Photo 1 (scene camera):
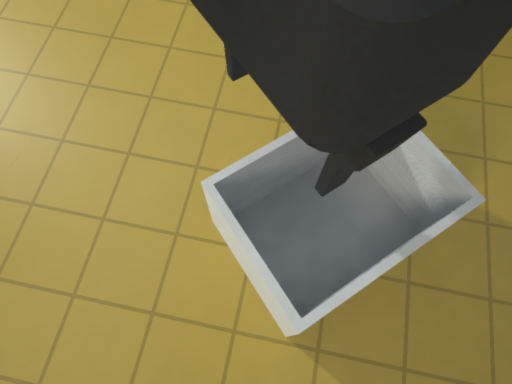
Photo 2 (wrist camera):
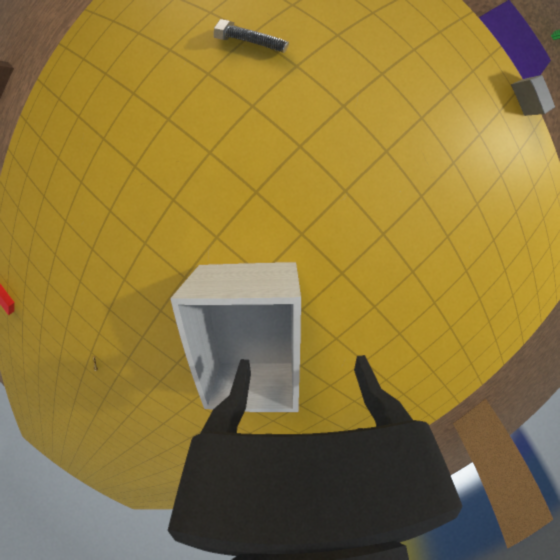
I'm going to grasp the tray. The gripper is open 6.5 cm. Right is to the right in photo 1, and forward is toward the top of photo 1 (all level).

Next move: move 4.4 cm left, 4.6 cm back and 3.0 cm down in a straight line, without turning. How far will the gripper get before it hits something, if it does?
About 4.0 cm
